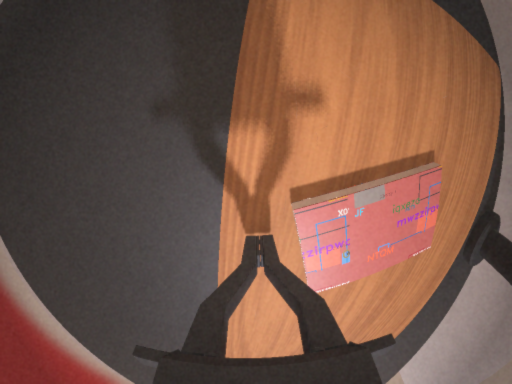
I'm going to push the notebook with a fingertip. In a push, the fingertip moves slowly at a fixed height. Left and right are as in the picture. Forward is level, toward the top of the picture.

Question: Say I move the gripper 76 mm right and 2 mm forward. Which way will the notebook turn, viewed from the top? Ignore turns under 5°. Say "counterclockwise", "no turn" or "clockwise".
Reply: no turn

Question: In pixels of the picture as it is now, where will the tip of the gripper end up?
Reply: [355, 234]
